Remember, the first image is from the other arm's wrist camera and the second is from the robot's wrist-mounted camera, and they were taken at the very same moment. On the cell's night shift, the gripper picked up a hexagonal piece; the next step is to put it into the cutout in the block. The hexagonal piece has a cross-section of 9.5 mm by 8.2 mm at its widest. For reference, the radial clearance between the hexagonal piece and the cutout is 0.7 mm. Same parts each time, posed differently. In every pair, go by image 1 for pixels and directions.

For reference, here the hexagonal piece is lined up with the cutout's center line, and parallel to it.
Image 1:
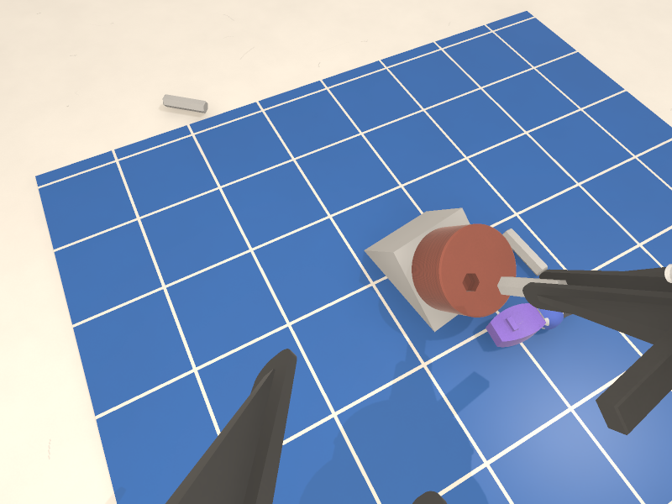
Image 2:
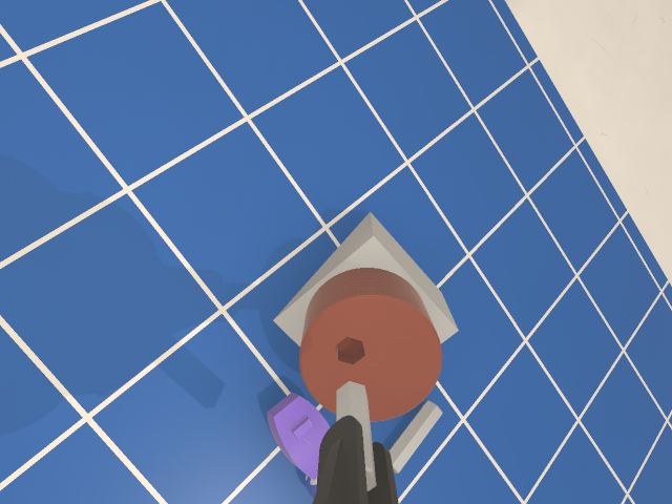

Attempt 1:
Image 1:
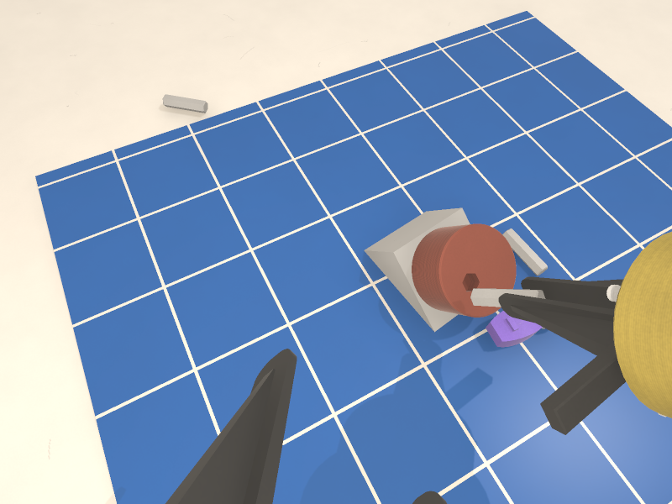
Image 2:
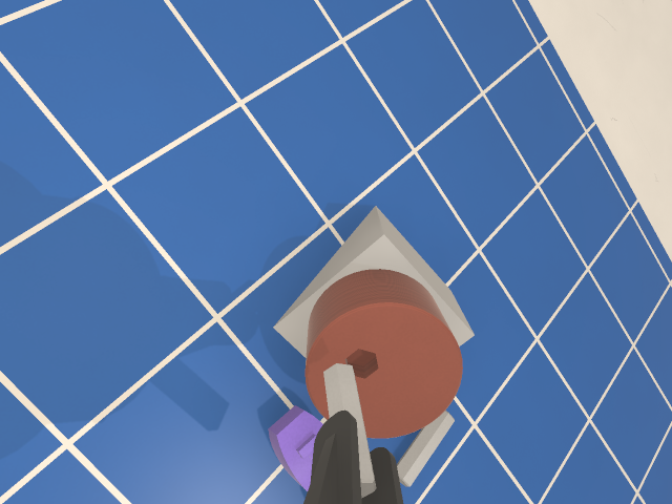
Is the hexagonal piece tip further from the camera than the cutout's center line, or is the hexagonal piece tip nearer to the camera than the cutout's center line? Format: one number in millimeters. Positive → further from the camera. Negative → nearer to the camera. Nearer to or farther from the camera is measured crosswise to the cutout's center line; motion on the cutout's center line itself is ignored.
-5.1
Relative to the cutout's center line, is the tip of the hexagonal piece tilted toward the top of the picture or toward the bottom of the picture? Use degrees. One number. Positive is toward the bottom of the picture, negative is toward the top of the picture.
4
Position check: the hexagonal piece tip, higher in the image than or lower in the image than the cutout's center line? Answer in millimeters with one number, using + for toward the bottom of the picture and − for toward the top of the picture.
7.0
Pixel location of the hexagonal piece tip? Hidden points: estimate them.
(475, 296)
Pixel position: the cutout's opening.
(471, 282)
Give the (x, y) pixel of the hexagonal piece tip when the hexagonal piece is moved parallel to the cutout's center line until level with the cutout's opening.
(461, 294)

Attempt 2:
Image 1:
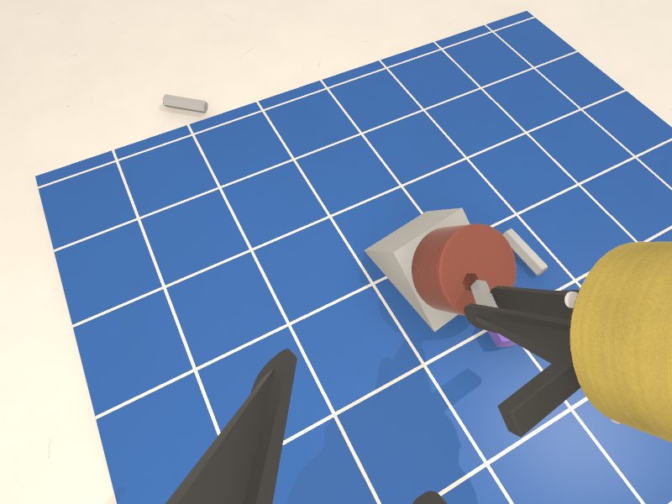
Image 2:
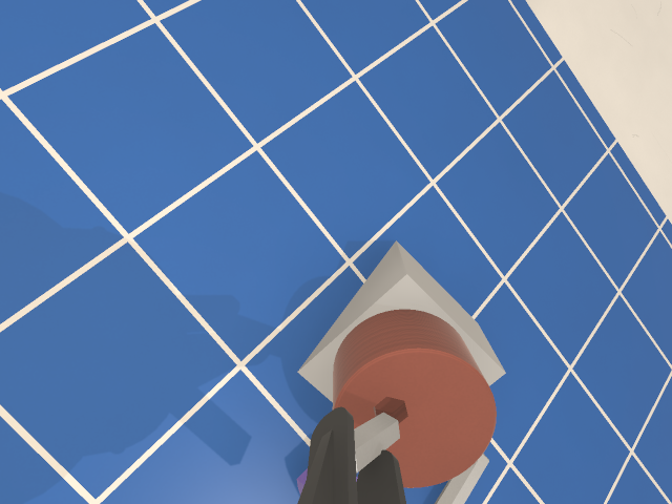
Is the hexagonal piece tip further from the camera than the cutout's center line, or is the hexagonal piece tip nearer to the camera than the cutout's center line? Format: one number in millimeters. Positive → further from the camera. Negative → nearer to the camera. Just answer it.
1.7
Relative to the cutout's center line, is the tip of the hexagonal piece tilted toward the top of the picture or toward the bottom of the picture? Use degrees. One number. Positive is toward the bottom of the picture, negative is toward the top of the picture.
-21
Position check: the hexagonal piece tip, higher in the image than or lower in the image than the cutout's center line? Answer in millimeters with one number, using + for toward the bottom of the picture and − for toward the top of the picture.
2.1
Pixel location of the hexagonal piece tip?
(479, 287)
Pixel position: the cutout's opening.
(471, 282)
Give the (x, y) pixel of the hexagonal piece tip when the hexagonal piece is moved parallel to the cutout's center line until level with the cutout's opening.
(473, 286)

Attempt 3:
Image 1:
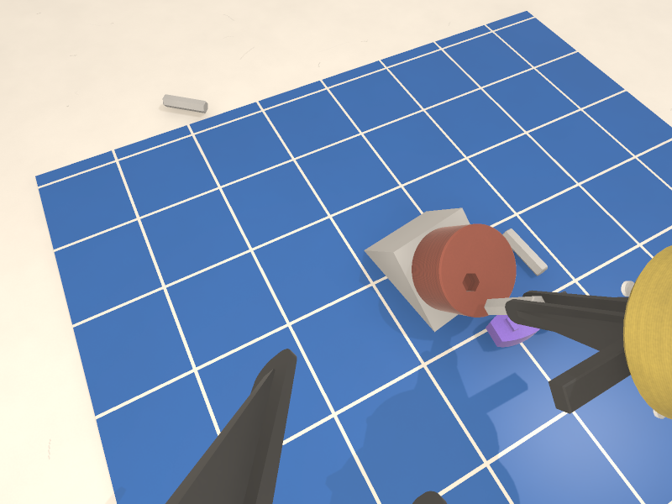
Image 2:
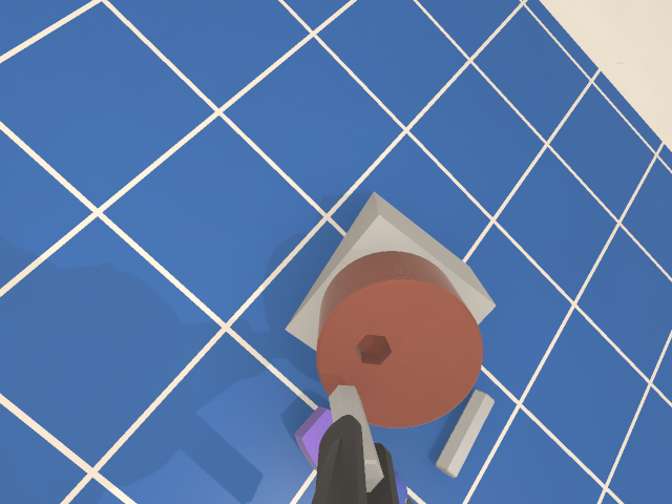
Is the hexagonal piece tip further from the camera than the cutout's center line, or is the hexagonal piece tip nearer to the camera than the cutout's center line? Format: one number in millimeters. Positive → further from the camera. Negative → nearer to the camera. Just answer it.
10.0
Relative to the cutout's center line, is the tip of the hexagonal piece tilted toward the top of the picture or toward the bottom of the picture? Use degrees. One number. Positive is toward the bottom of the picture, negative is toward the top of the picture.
7
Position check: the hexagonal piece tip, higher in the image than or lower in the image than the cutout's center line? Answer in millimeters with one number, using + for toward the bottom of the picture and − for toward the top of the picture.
11.4
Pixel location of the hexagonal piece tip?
(491, 306)
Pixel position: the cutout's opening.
(471, 282)
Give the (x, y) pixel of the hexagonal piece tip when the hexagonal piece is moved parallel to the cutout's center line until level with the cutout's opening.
(484, 305)
